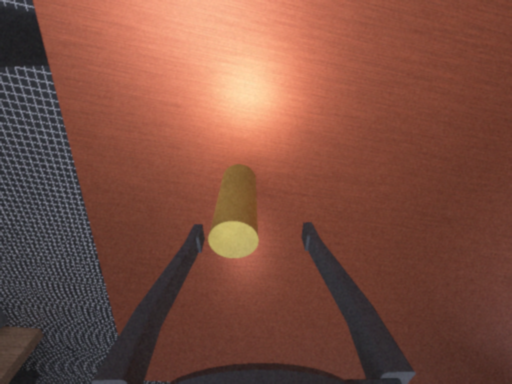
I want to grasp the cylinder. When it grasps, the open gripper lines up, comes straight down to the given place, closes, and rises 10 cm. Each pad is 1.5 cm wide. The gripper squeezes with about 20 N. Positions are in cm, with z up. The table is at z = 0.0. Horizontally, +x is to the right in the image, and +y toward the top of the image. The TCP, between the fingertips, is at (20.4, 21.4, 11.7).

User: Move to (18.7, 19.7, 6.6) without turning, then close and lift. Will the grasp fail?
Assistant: No.

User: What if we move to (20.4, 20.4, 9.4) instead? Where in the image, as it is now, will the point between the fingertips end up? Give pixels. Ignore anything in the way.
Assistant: (253, 222)

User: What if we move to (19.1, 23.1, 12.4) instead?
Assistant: (234, 219)

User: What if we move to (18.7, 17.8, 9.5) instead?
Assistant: (235, 243)

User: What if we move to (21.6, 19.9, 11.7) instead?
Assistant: (269, 244)

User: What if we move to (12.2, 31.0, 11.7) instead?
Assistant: (99, 95)

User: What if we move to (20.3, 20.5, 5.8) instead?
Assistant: (251, 198)

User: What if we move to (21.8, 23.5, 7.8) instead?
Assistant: (269, 182)

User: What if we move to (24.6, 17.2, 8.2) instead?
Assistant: (295, 238)
